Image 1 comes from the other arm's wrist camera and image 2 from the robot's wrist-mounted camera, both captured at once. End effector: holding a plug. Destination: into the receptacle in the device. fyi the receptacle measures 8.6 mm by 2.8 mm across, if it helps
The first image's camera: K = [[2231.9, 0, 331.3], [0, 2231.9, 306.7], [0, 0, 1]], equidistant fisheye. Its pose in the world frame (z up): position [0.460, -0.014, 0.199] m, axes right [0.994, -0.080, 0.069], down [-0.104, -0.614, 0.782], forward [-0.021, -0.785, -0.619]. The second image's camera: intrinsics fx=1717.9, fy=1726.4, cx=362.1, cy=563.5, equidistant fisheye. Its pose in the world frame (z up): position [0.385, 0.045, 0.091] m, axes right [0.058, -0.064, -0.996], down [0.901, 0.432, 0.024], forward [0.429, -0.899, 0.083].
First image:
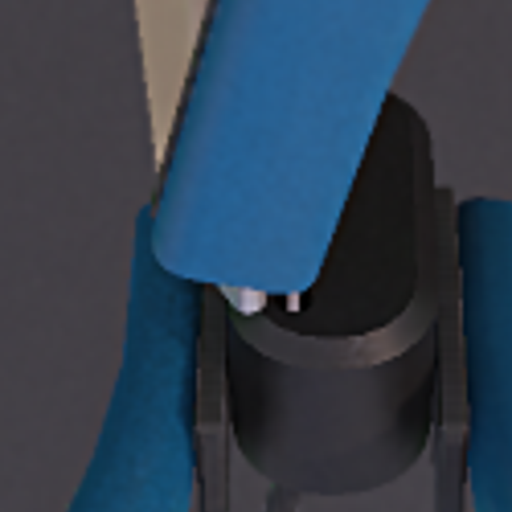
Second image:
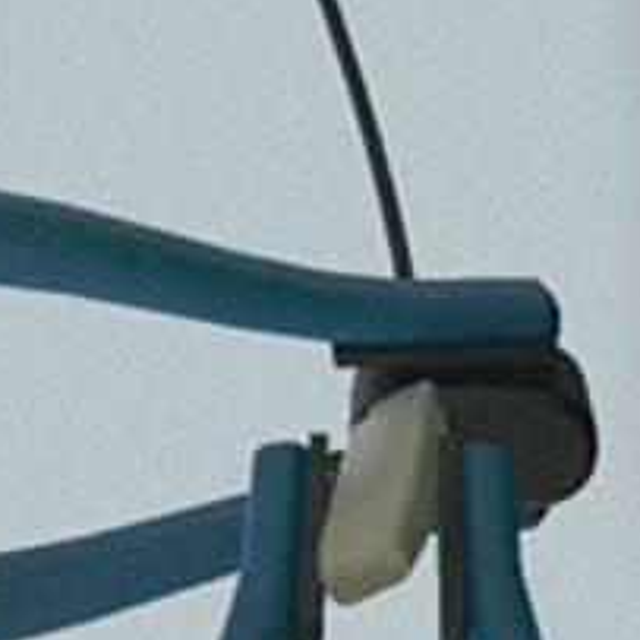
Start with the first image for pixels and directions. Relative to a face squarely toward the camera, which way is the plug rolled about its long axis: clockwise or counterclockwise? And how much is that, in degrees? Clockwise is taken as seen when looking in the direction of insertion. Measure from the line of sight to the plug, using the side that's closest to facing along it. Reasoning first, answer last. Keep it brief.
Across its tip, its midline runs from (212, 278) to (243, 263)
Square to the camera, that would run from (209, 272) to (246, 269)
So it's rolled about 25° counterclockwise
Final answer: 25° counterclockwise
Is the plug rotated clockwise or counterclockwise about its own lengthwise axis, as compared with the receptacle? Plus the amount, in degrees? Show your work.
Across its tip, its midline runs from (212, 278) to (243, 263)
Matched to the receptacle, that would run from (209, 271) to (246, 270)
So it's rolled about 31° counterclockwise
Final answer: 31° counterclockwise
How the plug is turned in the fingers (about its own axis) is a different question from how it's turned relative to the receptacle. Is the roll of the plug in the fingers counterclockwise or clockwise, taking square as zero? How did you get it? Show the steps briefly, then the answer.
Across its tip, its midline runs from (212, 278) to (243, 263)
Square in the fingers, that would run from (209, 271) to (246, 270)
So it's rolled about 31° counterclockwise
Final answer: counterclockwise
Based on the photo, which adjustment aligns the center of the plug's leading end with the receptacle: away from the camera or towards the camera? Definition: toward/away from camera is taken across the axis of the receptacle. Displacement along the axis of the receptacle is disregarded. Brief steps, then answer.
The first image: tip at (227, 271), receptacle at (294, 267)
The second image: tip at (403, 402), receptacle at (418, 433)
Let g be the gap along the axis, d the offset away from the first image's camera, and s the offset to the right in the first image
s ≈ -4.6 mm
In the first image it looks -0.1 mm out along the axis: 0.67 g + 0.75 d + 0.02 s = -0.1
In the second image it looks -1.6 mm across the axis (right is positive): 1.0 d = -1.6
Solving: g = 1.8 mm, d = -1.6 mm
Final answer: away
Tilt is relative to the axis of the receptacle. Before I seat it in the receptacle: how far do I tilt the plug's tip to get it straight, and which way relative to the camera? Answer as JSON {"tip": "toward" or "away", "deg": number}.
{"tip": "toward", "deg": 5}
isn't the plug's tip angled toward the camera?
no
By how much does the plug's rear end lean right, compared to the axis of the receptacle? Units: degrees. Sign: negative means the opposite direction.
-2
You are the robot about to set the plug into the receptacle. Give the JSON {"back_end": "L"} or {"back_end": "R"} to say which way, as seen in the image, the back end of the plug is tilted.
{"back_end": "L"}
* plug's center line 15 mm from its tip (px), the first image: (213, 129)
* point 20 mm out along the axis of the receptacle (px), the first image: (290, 57)
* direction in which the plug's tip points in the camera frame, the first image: [0.02, 0.58, 0.81]
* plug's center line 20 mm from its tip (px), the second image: (386, 483)
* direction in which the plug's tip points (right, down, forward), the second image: [0.10, -0.48, 0.87]
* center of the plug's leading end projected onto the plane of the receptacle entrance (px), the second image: (403, 396)
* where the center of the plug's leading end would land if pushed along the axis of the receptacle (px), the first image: (228, 287)
